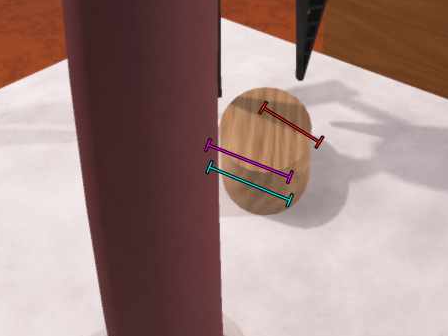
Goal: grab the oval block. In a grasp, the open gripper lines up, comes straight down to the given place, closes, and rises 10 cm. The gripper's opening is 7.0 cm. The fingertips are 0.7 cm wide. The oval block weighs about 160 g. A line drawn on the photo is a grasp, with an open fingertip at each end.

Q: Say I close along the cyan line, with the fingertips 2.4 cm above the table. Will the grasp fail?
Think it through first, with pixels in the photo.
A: Open fingertips: (209, 167) and (289, 200)
Way in: clear.
The fingers overlap it by 1.6 cm from their tips.
They meet a corner or a slope.
That's too steep for friction to hold.
Answer: Yes
